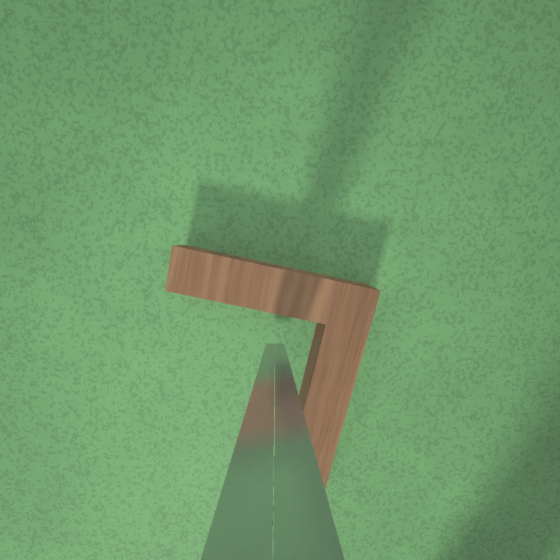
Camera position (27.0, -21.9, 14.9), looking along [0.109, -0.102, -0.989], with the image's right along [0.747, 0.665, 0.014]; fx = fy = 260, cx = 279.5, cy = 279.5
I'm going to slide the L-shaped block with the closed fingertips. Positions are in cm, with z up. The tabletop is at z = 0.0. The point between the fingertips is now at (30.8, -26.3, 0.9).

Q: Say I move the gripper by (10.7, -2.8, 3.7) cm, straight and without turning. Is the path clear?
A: No.

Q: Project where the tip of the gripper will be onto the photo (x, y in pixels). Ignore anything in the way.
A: (402, 557)

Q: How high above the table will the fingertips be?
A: 4.6 cm

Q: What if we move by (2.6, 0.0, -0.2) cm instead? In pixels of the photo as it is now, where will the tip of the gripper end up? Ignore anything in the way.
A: (308, 372)

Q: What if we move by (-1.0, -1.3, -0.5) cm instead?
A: (247, 347)

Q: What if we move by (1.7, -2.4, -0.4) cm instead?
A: (269, 390)
